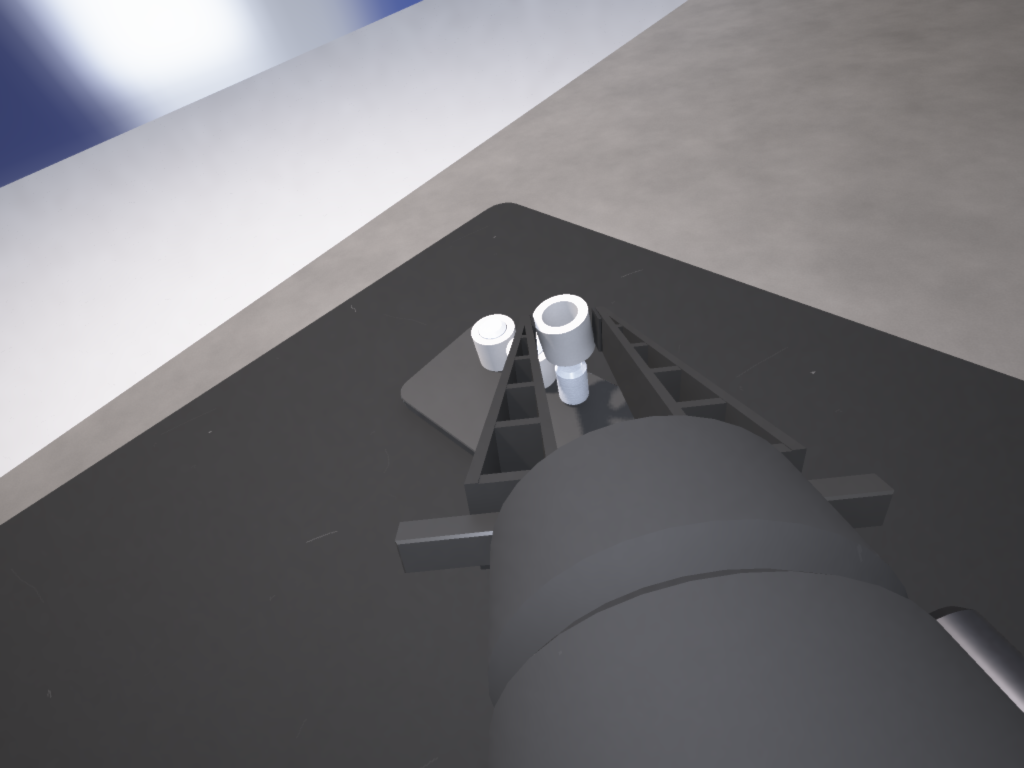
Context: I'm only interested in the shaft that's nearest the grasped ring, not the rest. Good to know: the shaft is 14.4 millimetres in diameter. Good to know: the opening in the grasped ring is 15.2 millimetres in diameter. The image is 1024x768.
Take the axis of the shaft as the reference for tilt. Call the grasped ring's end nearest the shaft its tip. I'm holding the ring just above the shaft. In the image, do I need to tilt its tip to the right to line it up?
No

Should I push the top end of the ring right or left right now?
Right

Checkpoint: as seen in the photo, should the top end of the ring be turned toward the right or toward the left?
right
